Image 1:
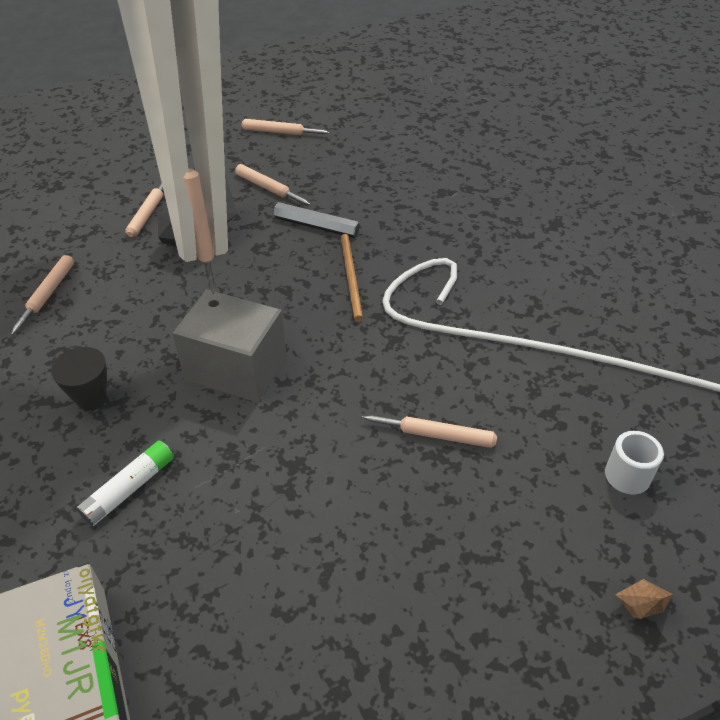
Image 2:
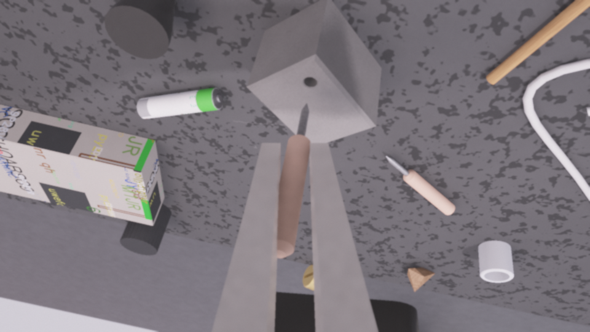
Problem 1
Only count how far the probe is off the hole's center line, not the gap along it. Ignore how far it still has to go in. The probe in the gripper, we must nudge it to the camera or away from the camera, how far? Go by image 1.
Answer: Away from the camera, 2 mm.

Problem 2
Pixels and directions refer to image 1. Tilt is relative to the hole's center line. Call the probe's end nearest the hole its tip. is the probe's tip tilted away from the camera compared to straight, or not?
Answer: no

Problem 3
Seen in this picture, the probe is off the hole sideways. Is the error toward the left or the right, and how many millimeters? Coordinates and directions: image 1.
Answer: Toward the right, 1 mm

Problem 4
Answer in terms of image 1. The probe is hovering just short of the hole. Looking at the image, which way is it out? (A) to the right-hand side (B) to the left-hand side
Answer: A
